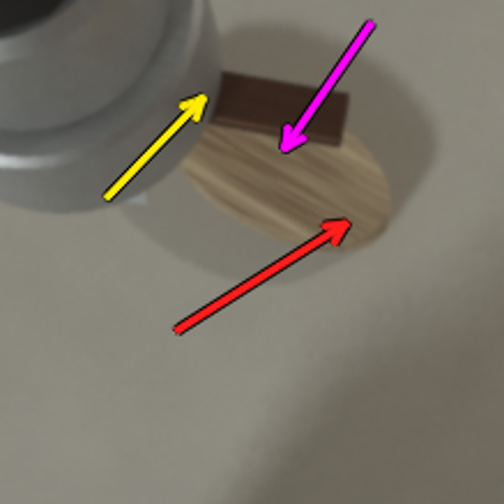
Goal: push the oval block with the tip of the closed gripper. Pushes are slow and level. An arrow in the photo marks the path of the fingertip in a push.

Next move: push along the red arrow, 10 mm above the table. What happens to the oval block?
It slides, and turns counterclockwise by about 35° (seen from above).
